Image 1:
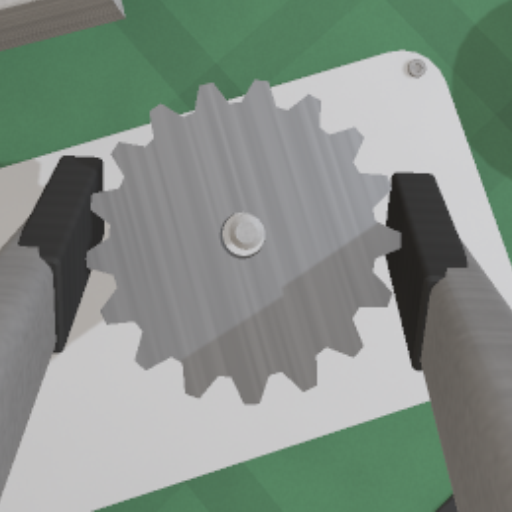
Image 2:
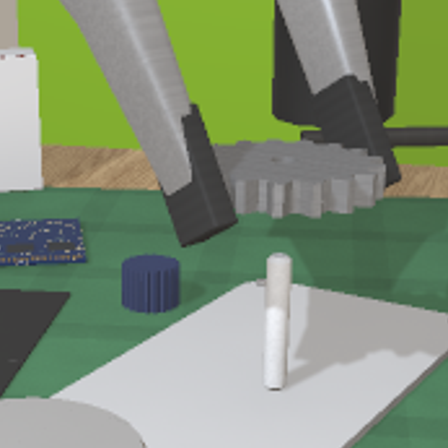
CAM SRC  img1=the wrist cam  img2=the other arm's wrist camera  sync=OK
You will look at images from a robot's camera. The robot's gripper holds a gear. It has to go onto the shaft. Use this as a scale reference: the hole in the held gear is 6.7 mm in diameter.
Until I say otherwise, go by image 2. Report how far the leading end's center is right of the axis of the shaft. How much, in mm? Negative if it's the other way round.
0
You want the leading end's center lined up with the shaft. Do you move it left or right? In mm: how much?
0 mm
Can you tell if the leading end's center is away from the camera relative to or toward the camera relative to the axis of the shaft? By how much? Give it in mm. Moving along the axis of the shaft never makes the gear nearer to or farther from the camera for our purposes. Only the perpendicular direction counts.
0 mm
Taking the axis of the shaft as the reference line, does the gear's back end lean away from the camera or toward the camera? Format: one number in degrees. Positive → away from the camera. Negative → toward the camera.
0.7
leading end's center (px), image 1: (244, 233)
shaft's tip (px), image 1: (246, 232)
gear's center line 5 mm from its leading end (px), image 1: (242, 234)
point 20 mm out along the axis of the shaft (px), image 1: (244, 236)
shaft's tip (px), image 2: (279, 255)
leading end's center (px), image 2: (283, 190)
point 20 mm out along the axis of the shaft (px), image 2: (282, 174)
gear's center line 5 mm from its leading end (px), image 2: (284, 169)
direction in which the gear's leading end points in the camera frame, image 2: [0.00, 0.91, 0.40]
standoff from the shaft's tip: 16 mm
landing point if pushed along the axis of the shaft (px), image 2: (280, 255)
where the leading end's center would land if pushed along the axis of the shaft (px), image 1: (245, 230)
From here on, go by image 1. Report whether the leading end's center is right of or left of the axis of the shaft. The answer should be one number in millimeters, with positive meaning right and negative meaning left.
0
